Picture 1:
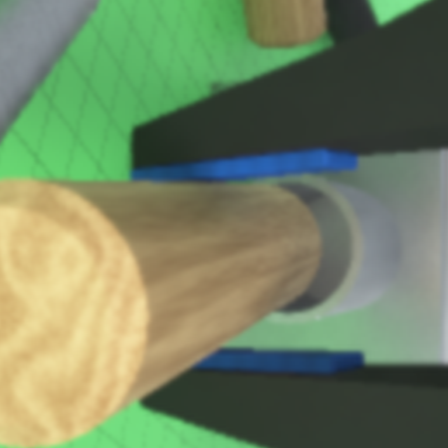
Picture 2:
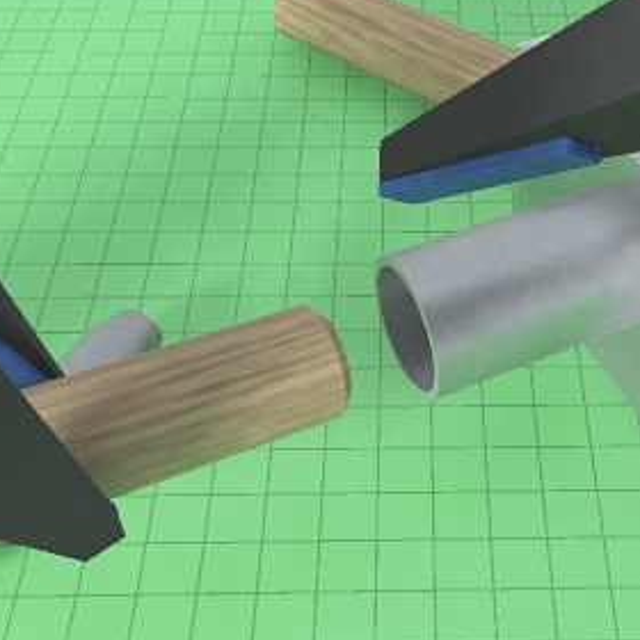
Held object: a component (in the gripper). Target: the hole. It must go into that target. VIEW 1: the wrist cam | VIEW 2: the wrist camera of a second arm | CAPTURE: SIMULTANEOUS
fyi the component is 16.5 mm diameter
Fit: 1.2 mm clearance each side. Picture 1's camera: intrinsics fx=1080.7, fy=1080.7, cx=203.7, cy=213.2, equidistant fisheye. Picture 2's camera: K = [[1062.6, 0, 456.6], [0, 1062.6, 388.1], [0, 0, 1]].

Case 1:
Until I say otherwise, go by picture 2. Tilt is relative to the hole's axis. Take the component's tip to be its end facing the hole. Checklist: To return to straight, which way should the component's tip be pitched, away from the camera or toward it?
The tip should be pitched 7° toward the camera.

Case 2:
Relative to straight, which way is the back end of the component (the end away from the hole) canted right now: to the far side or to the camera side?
Camera side

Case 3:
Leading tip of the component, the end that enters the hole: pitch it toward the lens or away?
Toward the lens
